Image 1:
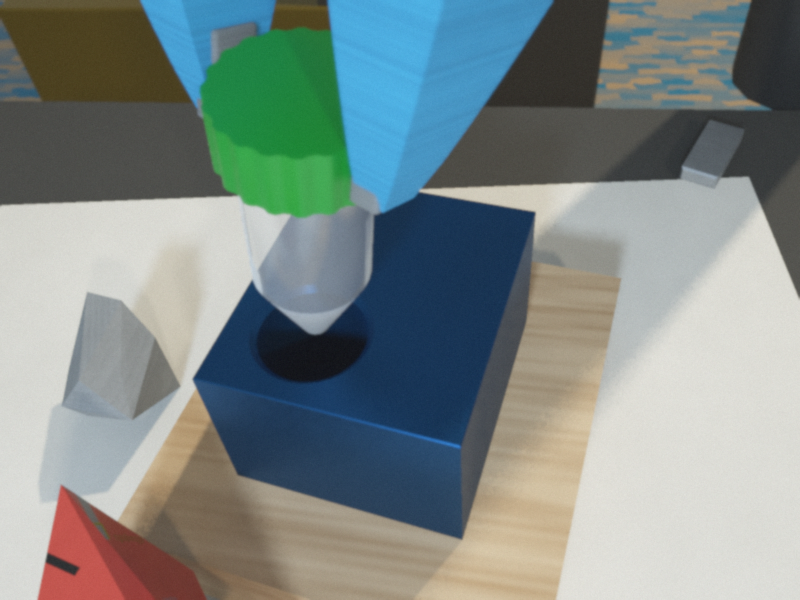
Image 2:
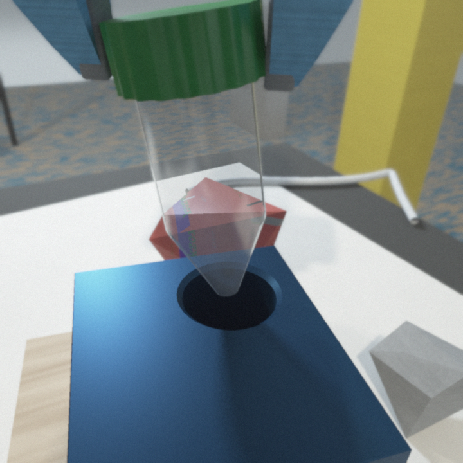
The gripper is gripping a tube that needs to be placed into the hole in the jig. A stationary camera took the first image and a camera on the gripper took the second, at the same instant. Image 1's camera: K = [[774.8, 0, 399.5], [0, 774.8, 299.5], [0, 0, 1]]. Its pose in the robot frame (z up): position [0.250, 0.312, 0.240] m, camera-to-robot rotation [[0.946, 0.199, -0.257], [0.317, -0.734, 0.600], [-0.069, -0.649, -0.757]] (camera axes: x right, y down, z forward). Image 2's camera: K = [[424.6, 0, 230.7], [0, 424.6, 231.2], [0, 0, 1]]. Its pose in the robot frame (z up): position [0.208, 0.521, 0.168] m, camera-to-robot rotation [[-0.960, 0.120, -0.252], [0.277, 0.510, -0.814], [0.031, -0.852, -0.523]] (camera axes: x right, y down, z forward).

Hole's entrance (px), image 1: (311, 331)
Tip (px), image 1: (315, 322)
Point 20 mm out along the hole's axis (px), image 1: (298, 280)
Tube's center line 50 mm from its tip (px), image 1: (306, 192)
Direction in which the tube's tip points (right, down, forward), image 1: [-0.05, 0.57, 0.82]
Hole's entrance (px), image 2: (229, 292)
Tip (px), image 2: (227, 289)
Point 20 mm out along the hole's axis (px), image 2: (231, 239)
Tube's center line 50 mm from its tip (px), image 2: (201, 132)
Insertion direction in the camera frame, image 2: [-0.03, 0.85, 0.52]
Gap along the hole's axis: 2 mm
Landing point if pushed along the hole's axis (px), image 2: (227, 295)
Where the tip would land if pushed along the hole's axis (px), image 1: (317, 328)
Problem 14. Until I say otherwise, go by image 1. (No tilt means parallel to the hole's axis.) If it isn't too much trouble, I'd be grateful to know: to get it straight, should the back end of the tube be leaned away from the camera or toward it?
Away
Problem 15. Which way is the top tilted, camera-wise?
Toward the camera.
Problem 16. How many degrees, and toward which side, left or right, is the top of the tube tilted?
5 degrees, right
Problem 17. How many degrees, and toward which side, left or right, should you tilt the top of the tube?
5 degrees, left
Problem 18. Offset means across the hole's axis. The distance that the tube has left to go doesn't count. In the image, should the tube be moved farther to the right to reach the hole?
No
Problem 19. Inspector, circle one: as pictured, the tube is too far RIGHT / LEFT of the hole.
Right
